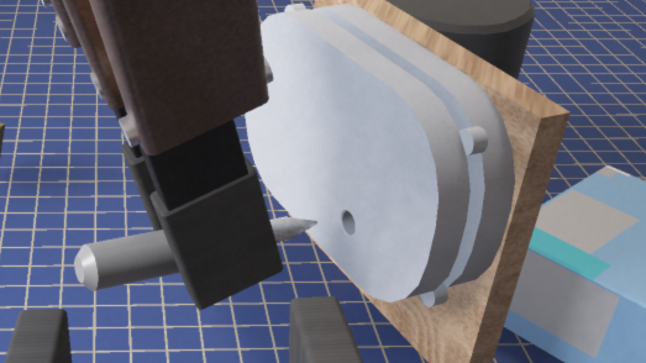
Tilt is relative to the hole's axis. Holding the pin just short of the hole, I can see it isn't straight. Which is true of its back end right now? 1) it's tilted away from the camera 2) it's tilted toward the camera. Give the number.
2

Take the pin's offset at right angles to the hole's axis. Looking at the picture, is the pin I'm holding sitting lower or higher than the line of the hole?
higher
